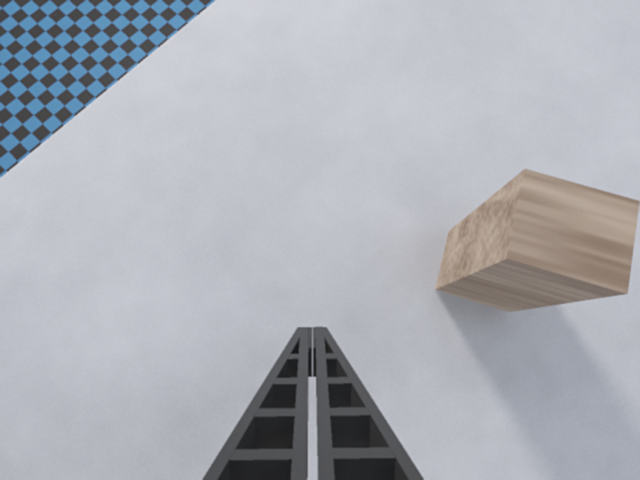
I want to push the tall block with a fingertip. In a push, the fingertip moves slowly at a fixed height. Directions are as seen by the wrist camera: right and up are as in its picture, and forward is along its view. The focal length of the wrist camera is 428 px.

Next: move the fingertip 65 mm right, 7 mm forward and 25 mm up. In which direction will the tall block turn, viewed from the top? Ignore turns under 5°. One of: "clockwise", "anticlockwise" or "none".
none

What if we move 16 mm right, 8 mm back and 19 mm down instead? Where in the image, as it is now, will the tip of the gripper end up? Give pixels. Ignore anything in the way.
(358, 401)

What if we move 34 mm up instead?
(312, 249)
